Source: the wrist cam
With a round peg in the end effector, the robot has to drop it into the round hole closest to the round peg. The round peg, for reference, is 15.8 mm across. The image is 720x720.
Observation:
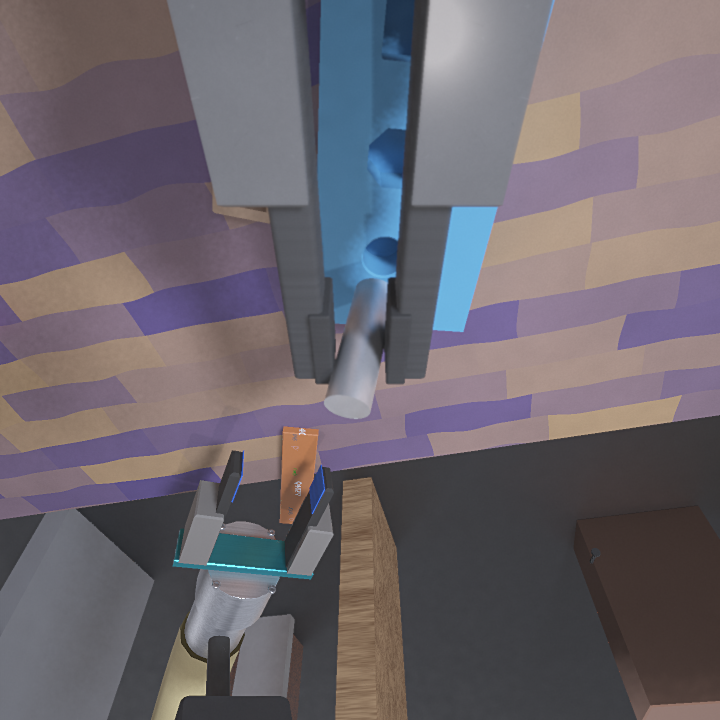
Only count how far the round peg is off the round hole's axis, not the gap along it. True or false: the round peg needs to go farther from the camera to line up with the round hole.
False

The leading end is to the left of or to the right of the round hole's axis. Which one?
left

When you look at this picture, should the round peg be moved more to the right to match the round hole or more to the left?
right

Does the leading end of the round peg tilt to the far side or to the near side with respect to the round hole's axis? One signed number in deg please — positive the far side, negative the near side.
-16

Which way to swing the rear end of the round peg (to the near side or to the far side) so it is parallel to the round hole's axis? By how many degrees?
near side, 16°

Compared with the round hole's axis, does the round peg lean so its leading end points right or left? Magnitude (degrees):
right, 13°

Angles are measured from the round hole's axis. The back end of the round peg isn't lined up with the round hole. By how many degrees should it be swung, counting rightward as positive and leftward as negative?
+13°

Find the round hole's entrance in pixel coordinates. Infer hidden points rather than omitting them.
[384, 257]

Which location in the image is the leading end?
[375, 292]

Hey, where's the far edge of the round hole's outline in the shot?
[385, 276]

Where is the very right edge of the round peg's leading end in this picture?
[395, 294]

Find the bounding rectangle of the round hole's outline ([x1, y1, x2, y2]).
[363, 238, 405, 276]

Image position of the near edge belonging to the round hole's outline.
[383, 238]

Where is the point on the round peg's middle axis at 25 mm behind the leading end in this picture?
[362, 343]

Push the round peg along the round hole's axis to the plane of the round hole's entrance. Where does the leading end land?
[374, 280]

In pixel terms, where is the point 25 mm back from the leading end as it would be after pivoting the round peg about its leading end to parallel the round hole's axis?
[377, 329]
